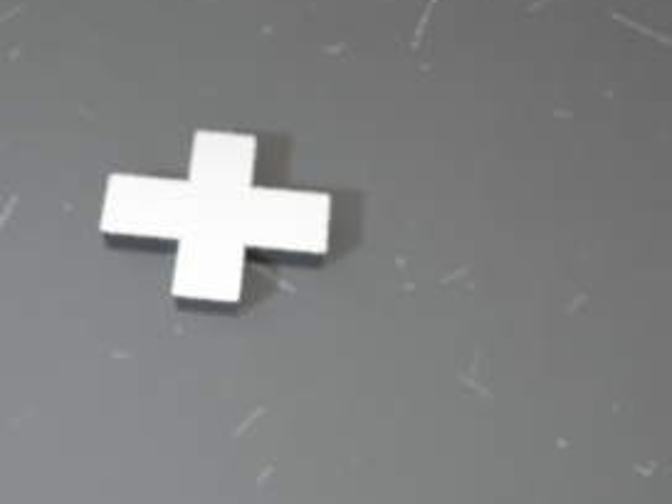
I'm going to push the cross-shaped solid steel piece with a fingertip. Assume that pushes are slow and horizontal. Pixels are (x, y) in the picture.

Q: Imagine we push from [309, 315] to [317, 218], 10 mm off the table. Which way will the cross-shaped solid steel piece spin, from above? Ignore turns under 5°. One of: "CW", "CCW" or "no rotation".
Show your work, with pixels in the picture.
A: In the picture, it goes mostly up.
The center of mass is at [216, 222].
The push's line passes right of the center of mass.
Pushing up, right of the center of mass, turns it counterclockwise.
Answer: CCW
